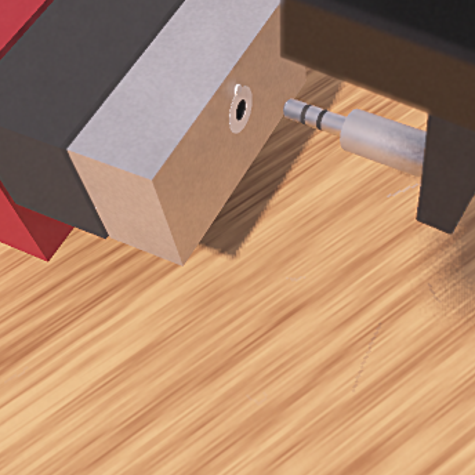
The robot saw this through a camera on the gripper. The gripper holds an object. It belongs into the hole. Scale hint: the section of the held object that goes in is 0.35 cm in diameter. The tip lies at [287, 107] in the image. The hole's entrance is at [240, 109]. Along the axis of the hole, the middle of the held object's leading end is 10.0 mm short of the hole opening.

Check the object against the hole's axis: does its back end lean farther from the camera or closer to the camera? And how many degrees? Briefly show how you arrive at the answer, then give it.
Tip at [287, 107]
20 mm back along its center line: [381, 140]
If it were straight, that would be at [389, 139]
The difference has a component of 5.5 px closer to the camera
At about 1.49 px/mm, that's 5.5 / 1.49 = 3.7 mm
Its back end leans asin(3.7 / 20) = 11° that way, so its tip points farther from the camera
Final answer: closer, 11°

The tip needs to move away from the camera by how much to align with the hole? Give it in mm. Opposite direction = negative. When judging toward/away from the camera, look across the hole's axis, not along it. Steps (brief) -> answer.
Tip at [287, 107], hole at [240, 109]
Gap along the axis ≈ 10.0 mm
Pushed straight in, it lands at [239, 92]
Its miss has a component of 5.6 px closer to the camera
Scale that way ≈ 2.37 px/mm
Offset = 5.6 / 2.37 = 2.4 mm
Final answer: 2.4

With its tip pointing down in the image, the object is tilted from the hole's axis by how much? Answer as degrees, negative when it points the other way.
-2

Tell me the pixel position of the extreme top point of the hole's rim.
[243, 99]

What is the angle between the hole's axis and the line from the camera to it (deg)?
64°

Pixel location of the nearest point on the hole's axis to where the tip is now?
[287, 124]
